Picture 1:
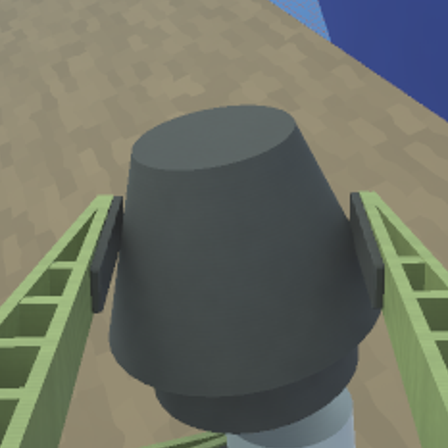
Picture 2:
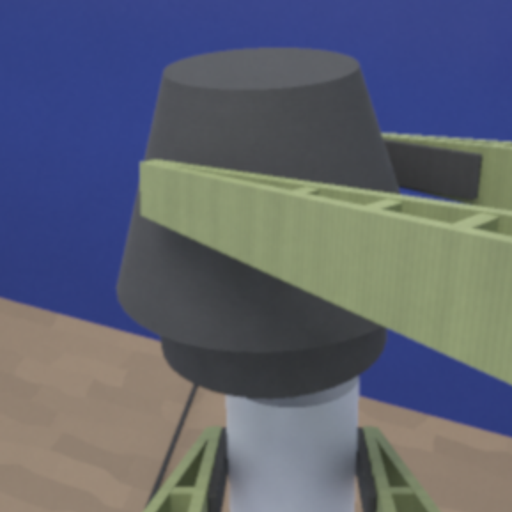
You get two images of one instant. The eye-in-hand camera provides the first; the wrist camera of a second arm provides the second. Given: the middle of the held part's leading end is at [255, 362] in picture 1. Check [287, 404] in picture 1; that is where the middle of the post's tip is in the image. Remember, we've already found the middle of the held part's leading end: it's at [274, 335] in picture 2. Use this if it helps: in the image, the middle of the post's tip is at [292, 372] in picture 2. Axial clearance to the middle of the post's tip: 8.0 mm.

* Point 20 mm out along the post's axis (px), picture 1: [278, 289]
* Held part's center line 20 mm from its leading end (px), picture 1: [234, 246]
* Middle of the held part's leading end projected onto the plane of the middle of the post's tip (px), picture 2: [274, 384]
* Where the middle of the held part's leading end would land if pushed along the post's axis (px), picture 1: [260, 407]

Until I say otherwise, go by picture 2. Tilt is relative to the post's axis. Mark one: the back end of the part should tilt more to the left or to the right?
right

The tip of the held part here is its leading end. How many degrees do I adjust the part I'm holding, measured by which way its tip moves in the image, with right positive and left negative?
-2°

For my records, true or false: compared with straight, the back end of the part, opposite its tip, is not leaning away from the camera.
True

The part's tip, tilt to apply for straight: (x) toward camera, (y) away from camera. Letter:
x

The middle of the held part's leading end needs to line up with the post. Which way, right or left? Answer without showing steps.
Right

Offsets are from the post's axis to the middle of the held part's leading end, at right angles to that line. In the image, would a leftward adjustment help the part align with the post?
No

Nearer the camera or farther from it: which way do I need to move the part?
Farther from it.

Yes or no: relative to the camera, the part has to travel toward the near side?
No
